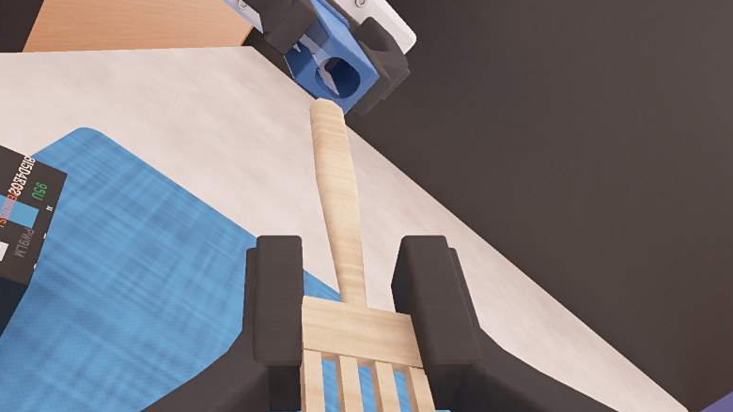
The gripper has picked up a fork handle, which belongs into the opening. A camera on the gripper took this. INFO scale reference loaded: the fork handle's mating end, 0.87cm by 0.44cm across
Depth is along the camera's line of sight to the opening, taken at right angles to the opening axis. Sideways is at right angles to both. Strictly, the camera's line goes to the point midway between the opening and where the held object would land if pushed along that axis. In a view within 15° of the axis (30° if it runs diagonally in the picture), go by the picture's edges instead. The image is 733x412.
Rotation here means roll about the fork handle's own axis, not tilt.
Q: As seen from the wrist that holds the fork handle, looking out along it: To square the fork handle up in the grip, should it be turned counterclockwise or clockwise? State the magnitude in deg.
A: 15° counterclockwise
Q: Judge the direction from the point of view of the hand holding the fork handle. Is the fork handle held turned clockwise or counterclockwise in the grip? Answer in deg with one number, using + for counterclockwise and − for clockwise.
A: -15
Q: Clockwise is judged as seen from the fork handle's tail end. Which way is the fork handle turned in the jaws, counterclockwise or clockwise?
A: Clockwise
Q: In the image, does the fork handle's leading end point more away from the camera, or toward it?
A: Away
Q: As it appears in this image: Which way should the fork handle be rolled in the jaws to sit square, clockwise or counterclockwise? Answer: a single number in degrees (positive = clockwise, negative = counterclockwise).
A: -15
